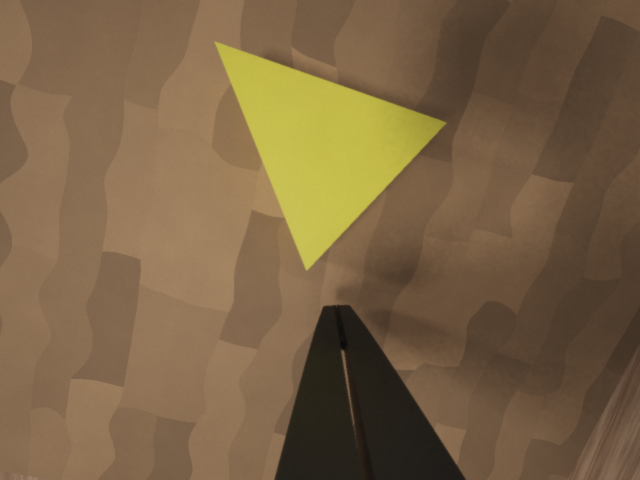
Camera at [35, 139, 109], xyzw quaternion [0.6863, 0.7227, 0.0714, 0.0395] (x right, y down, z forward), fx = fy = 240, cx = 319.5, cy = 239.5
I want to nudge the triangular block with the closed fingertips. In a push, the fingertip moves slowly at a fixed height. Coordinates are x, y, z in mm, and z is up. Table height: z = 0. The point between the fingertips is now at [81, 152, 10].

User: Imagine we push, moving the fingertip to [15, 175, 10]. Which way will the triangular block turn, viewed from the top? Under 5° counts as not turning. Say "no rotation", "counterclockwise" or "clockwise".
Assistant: counterclockwise
